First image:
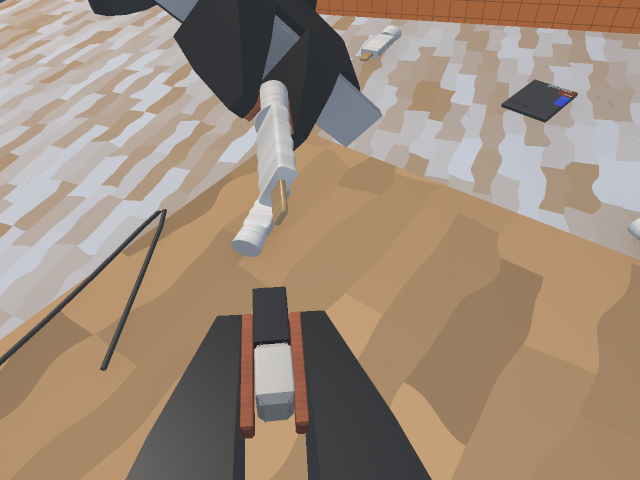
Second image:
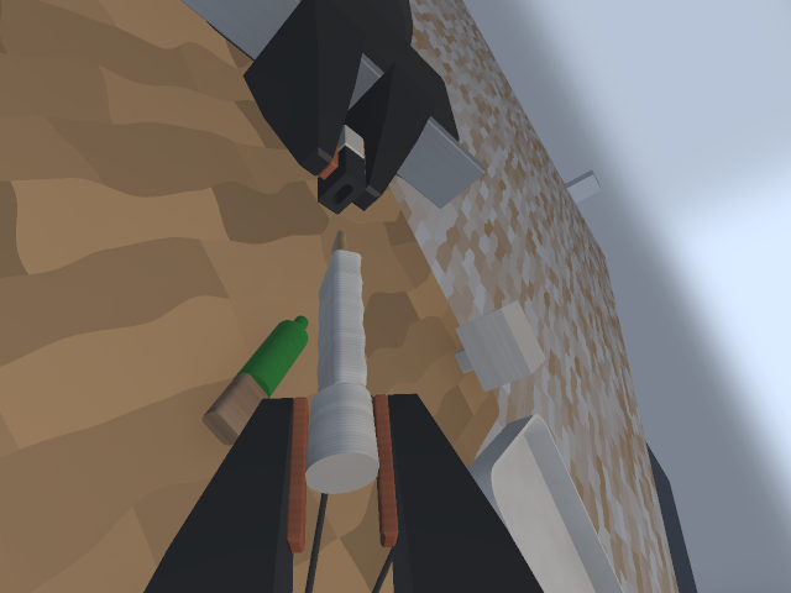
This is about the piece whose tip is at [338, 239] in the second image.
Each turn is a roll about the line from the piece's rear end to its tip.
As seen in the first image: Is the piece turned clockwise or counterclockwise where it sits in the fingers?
Counterclockwise

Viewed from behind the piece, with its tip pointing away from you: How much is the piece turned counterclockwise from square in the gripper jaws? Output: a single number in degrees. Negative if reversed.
-16

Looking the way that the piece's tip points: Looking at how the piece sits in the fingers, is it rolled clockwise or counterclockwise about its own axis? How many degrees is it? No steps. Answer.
Clockwise, 16°

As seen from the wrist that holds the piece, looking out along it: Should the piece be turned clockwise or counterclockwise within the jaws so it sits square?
Counterclockwise
